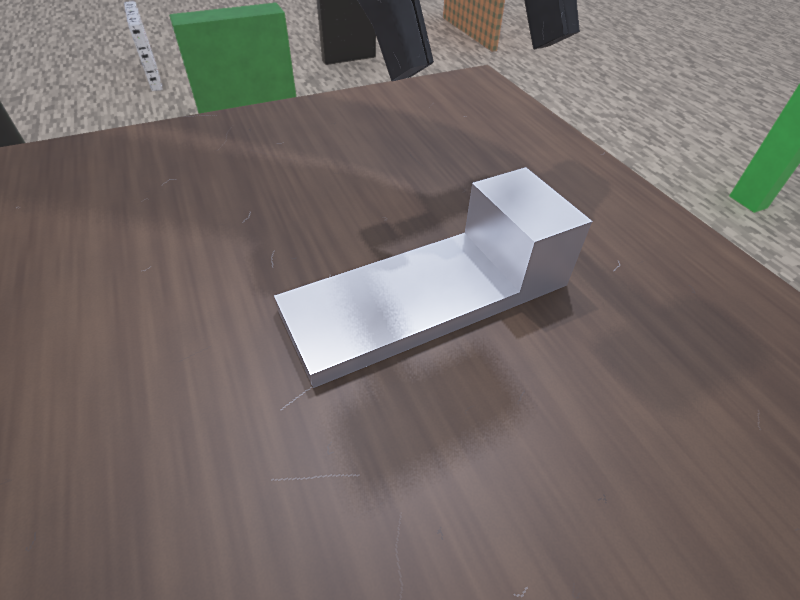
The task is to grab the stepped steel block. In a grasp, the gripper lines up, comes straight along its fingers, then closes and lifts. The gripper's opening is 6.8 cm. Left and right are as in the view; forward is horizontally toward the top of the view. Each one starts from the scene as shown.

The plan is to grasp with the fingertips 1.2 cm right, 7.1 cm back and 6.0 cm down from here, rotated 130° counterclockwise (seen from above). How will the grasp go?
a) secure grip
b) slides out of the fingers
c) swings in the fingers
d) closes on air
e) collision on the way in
b

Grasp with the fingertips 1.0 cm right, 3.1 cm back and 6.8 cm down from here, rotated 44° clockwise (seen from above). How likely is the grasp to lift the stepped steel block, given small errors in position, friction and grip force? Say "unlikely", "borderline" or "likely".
unlikely

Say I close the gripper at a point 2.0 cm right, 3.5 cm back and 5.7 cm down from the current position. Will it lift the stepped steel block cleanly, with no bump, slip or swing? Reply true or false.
true

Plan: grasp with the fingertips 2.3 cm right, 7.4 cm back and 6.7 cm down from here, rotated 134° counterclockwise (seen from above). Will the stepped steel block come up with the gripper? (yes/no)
no

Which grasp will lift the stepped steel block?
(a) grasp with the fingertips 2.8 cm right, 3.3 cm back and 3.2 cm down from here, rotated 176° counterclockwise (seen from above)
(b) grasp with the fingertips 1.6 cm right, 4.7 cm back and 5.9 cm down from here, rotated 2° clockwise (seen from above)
(b)

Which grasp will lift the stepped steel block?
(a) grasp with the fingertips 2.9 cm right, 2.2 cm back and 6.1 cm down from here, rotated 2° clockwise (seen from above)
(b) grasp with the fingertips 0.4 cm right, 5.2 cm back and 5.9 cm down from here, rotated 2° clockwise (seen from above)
(b)

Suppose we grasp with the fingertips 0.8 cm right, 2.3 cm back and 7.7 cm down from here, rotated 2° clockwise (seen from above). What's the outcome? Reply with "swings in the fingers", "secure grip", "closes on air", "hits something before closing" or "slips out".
hits something before closing

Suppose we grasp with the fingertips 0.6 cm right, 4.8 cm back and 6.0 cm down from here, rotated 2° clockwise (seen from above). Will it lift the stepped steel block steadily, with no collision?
Yes

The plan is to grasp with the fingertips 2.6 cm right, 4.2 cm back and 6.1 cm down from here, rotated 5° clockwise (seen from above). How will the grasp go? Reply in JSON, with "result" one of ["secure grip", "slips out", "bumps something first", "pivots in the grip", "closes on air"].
{"result": "secure grip"}

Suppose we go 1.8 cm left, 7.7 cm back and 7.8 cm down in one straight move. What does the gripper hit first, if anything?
The stepped steel block

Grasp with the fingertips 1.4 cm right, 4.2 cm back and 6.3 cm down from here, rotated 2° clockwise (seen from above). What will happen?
It's held firmly, and lifts cleanly.

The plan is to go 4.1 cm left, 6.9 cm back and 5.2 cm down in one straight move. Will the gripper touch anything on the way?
Yes.
